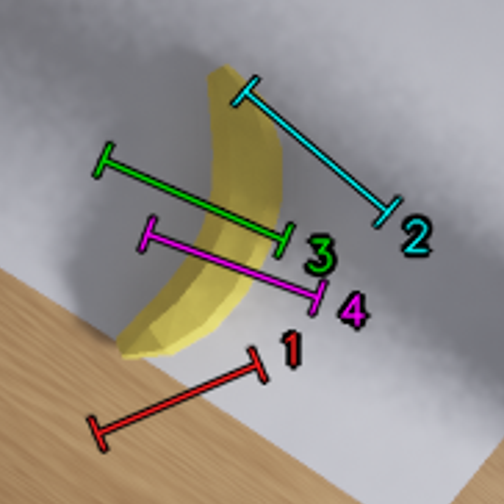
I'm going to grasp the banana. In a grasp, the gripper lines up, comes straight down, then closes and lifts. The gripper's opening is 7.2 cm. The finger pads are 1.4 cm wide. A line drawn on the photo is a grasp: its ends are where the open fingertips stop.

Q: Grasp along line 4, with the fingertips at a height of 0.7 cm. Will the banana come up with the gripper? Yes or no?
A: Yes
